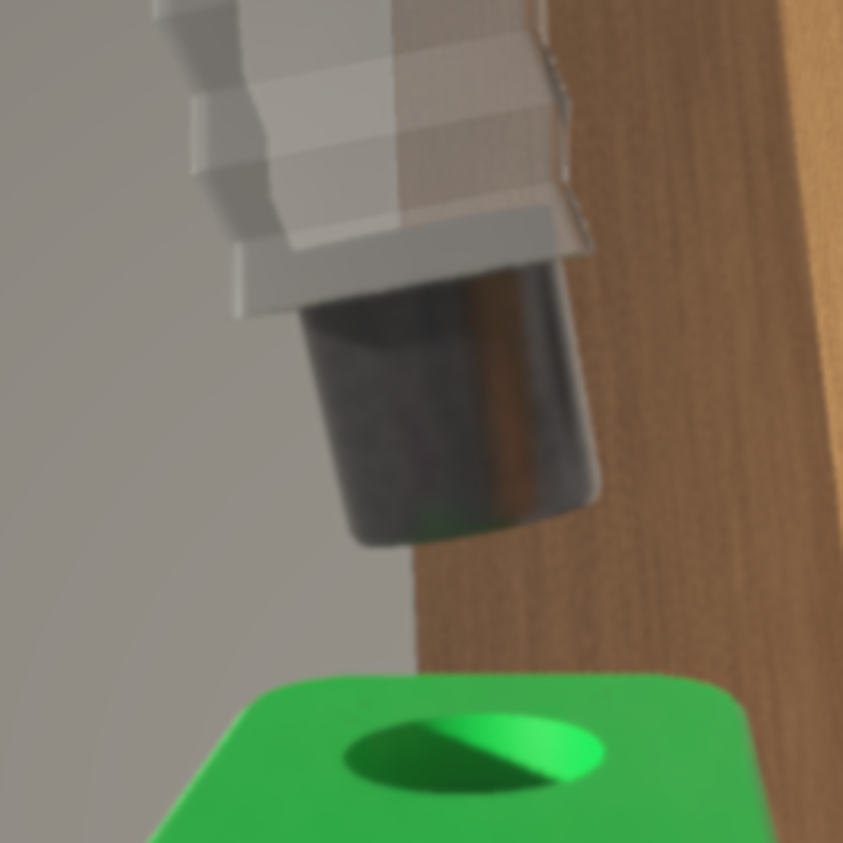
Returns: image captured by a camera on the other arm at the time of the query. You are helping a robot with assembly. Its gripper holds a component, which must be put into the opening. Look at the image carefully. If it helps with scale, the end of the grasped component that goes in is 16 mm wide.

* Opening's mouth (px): [473, 752]
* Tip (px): [477, 519]
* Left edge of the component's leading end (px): [358, 542]
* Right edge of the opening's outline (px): [602, 748]
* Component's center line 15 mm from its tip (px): [425, 269]
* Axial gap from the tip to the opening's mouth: 13.4 mm
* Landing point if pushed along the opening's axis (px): [483, 725]
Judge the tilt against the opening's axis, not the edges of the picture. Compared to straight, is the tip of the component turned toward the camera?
Yes
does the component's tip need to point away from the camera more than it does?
yes
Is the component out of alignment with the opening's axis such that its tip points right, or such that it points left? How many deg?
10° right
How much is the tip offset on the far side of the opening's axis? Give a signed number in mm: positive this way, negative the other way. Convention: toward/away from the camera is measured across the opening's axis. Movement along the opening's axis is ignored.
5.6
